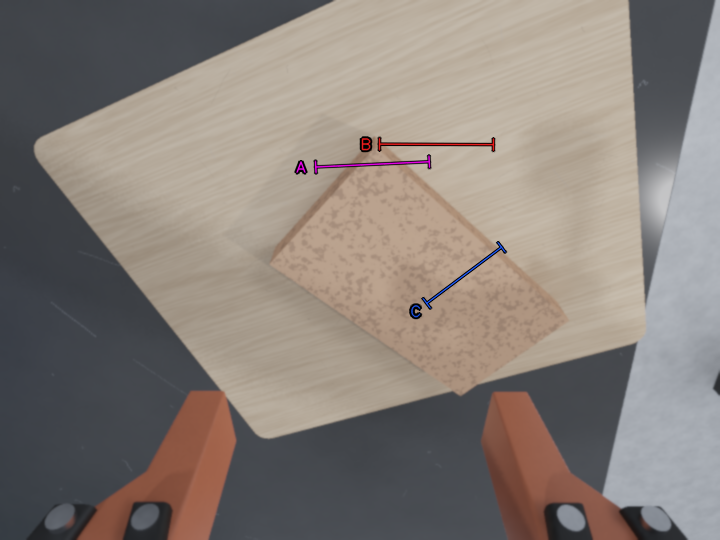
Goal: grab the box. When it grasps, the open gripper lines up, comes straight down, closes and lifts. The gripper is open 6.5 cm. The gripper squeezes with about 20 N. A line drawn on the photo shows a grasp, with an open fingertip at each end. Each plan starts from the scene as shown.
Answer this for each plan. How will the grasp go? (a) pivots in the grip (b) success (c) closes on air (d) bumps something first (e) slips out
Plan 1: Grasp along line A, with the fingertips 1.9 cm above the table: e
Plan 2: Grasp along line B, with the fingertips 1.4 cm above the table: d
